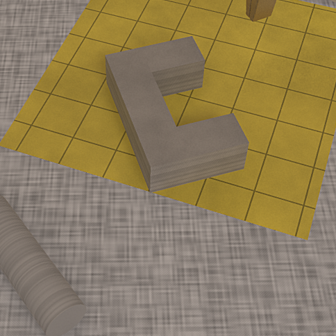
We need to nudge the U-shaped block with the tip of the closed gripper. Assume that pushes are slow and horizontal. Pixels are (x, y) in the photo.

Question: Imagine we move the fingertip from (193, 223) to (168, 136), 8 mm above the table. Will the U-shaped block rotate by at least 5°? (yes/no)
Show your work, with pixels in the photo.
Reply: In the photo, it goes mostly up.
The center of mass is at (164, 111). Projected to the push's height, it's at (164, 118).
The push's line passes through the center of mass.
Pushing up, through the center of mass, slides it with almost no turn.
Answer: no
